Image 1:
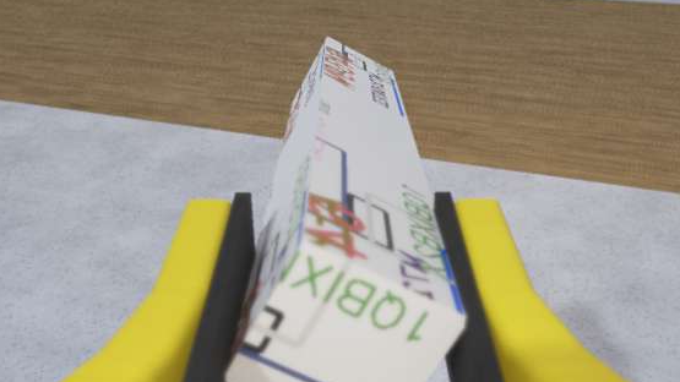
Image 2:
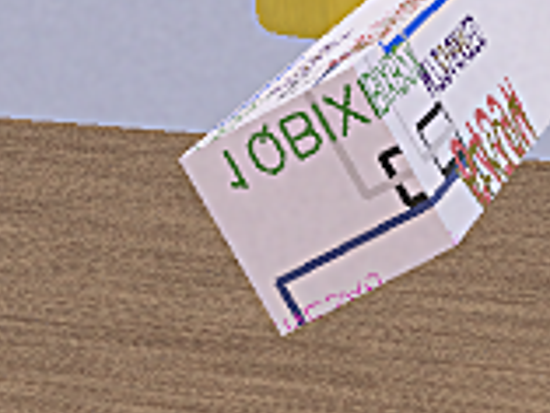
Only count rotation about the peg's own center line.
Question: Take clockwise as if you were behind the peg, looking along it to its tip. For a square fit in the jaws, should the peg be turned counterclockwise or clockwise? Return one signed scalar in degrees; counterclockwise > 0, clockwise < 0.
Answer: 28.4

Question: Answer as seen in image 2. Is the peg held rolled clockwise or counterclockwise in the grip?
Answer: counterclockwise

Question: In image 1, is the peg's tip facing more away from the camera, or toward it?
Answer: away

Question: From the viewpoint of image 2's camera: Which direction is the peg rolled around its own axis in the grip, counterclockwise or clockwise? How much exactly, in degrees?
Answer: counterclockwise, 28.4°
